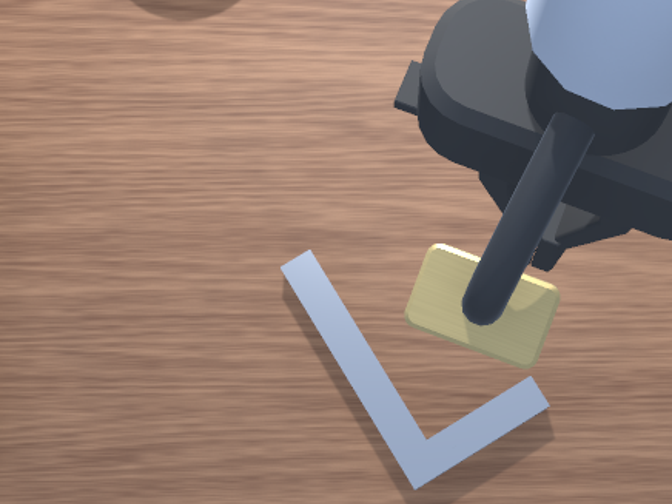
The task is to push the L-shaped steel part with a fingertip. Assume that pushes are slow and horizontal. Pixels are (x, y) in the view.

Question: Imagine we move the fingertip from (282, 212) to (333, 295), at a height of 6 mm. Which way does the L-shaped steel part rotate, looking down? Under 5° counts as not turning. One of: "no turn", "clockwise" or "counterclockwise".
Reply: no turn
